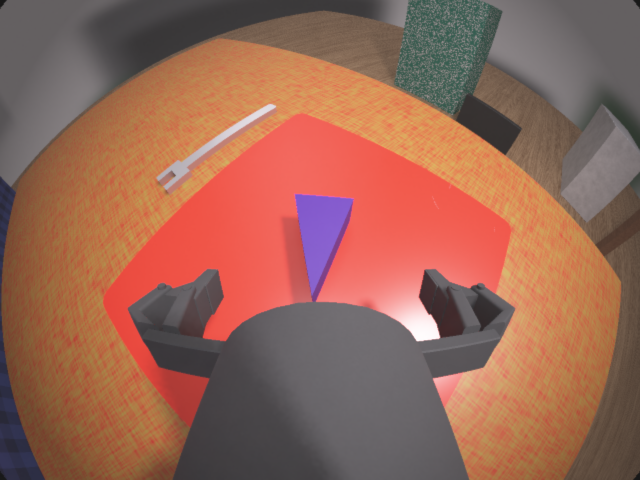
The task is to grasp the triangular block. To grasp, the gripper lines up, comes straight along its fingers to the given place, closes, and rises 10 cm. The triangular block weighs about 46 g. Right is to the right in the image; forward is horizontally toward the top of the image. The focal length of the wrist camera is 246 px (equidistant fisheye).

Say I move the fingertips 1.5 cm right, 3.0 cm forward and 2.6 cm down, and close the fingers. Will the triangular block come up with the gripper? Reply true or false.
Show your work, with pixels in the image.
Open fingertips: (263, 253) and (420, 253)
Their height above the table: 2.5 cm
Way in: clear.
The fingers overlap it by 1.9 cm from their tips.
Width at the pads: 1.8 cm
Once gripped, the pads press on it about 20° from head-on.
Weight: about 46 g
Center of mass: (320, 235)
The pads can hold that.
Answer: true

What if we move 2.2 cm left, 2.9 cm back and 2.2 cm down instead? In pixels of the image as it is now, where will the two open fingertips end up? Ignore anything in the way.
(197, 337) and (377, 344)

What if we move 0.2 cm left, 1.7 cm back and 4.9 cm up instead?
(162, 282) and (471, 283)
